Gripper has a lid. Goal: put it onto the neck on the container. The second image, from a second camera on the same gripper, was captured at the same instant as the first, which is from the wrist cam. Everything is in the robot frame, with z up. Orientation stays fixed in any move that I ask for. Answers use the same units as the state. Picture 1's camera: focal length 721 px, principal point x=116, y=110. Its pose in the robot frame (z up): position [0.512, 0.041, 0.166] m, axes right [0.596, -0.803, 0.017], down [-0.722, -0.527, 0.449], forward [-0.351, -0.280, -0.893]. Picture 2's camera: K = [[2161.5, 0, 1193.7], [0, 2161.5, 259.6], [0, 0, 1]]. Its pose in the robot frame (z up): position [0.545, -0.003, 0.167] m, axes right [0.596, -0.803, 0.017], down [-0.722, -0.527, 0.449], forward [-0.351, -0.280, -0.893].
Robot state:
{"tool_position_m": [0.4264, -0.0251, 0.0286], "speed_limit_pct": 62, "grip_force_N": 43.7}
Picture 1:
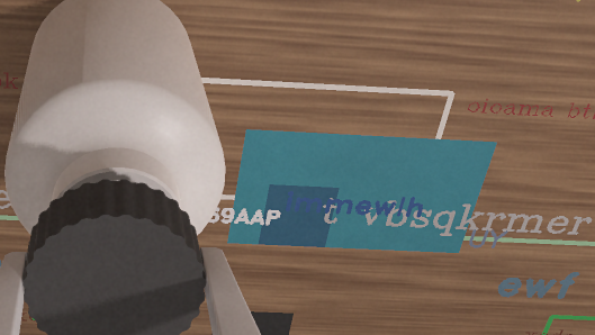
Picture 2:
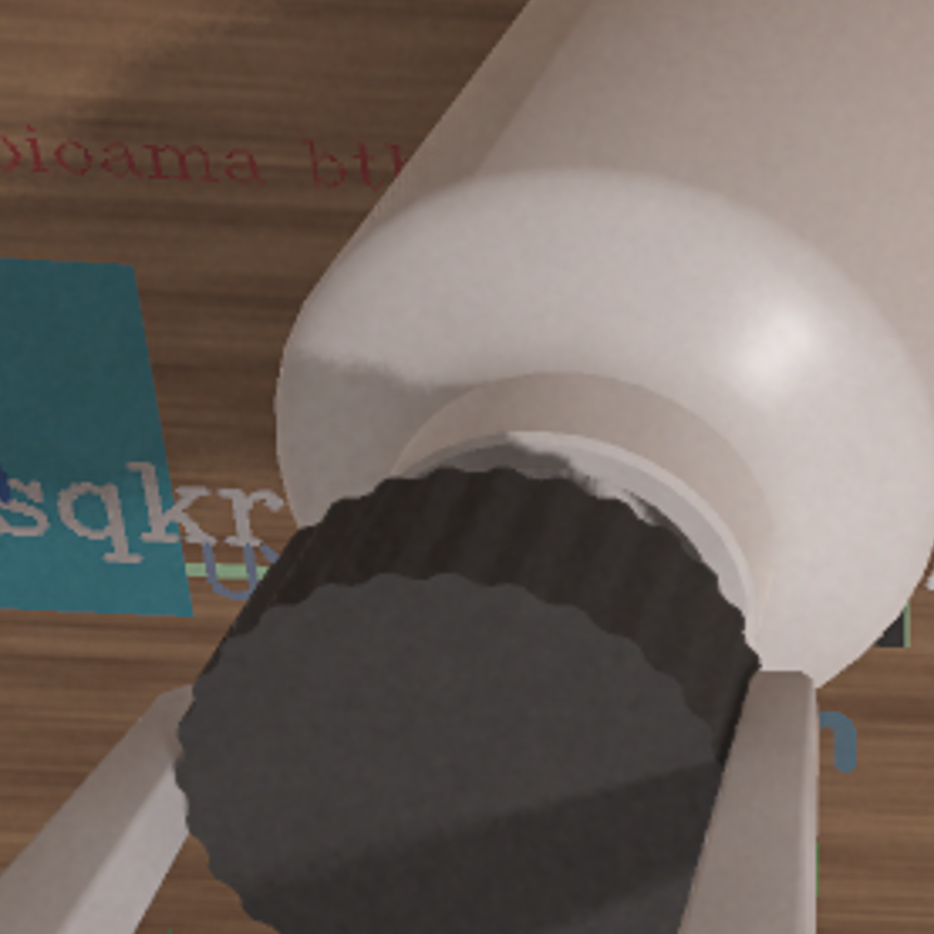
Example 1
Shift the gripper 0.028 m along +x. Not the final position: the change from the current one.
[0.0280, 0.0000, 0.0000]
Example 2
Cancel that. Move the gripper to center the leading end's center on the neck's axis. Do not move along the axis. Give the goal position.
[0.4267, -0.0261, 0.0286]
